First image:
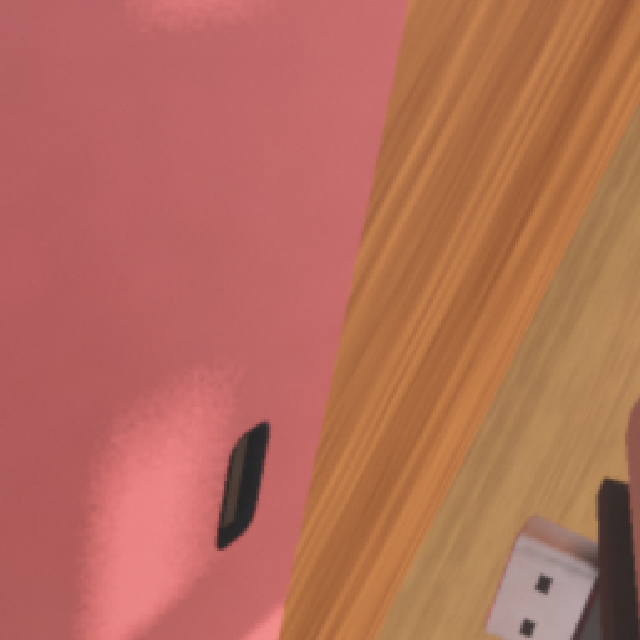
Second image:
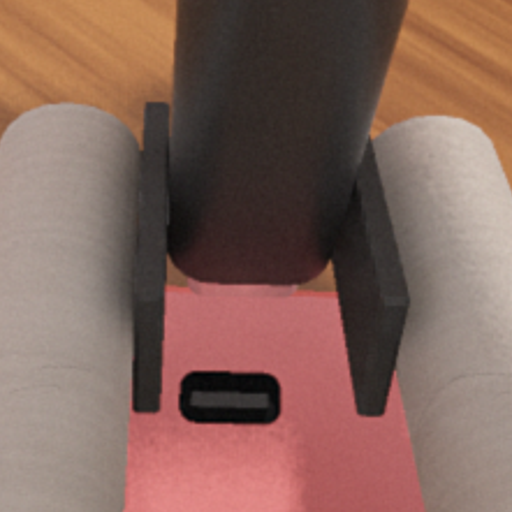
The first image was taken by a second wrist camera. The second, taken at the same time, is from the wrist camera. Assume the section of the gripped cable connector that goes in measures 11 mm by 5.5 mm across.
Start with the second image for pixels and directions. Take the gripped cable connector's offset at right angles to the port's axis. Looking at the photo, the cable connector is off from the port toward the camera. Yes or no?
No
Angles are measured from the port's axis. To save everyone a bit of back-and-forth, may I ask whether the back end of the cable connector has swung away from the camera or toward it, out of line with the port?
Away
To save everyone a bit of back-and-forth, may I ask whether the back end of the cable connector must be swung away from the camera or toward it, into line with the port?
Toward
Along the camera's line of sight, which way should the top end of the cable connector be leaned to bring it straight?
Toward the camera
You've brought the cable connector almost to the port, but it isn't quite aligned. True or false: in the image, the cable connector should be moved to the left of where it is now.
False
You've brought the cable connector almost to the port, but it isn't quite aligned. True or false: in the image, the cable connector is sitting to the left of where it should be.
True
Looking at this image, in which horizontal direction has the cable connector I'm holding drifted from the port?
To the left.
